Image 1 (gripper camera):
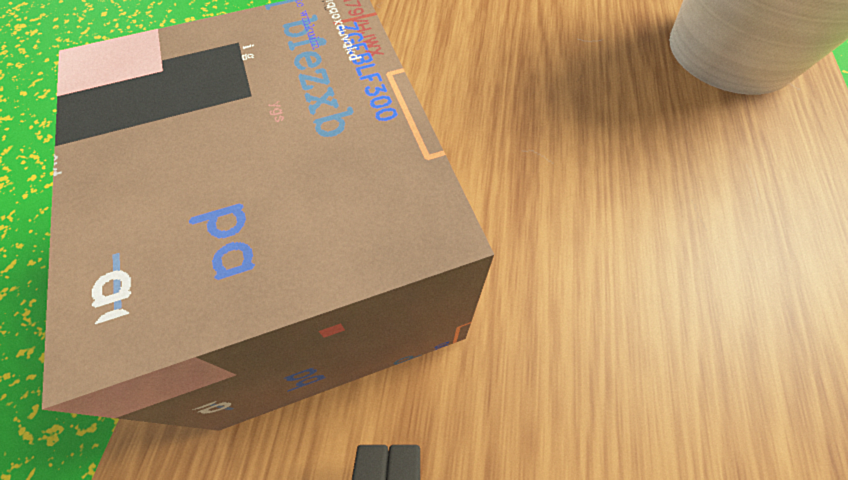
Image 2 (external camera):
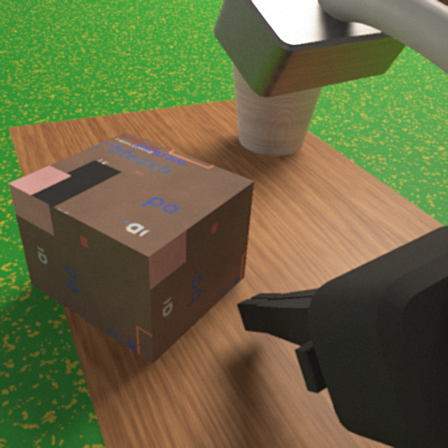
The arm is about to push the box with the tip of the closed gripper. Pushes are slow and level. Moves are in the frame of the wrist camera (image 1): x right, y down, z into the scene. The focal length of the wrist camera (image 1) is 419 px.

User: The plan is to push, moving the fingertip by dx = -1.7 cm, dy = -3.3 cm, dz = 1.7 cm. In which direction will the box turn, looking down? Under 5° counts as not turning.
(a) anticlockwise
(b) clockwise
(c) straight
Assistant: c

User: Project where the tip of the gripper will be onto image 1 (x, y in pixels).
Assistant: (339, 330)
